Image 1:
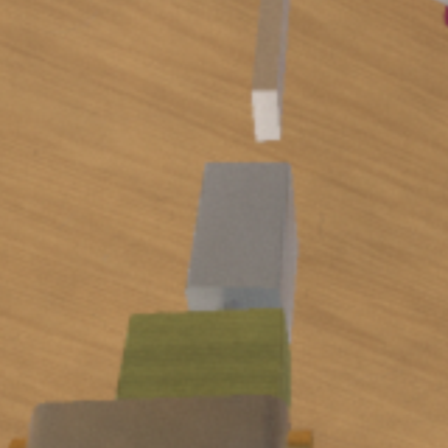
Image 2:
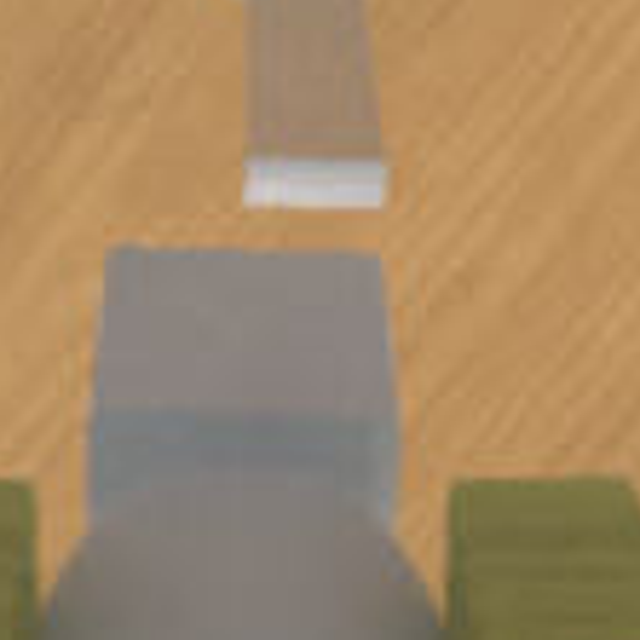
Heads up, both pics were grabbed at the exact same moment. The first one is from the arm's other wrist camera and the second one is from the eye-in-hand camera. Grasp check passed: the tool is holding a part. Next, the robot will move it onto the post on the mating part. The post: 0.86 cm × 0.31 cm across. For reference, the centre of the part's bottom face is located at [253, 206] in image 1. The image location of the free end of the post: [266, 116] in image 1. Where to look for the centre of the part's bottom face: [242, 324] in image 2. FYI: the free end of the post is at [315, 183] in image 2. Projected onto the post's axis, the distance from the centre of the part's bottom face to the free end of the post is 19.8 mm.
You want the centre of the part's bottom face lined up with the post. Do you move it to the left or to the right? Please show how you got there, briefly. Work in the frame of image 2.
Leading end at [242, 324], post at [315, 183]
Gap along the axis ≈ 19.8 mm
Pushed straight on, it lands at [242, 182]
Its miss has a component of 72.9 px to the left
Scale that way ≈ 16.13 px/mm
Offset = 72.9 / 16.13 = 4.5 mm
Answer: Right
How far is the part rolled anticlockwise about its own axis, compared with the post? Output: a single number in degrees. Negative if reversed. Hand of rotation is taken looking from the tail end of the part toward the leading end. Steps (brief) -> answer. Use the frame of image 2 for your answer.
Across its leading end, its midline runs from [105, 320] to [379, 327]
Matched to the post, that would run from [105, 319] to [379, 329]
So it's rolled about 1° anticlockwise
Answer: +1
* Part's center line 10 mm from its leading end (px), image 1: [245, 274]
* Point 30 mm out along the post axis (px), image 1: [251, 302]
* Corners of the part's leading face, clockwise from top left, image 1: [204, 159], [291, 159], [298, 249], [218, 249]
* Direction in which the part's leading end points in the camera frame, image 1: [0.06, -0.82, 0.57]
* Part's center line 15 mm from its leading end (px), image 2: [242, 467]
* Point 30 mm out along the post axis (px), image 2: [331, 415]
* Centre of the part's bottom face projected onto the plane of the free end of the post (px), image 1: [262, 90]
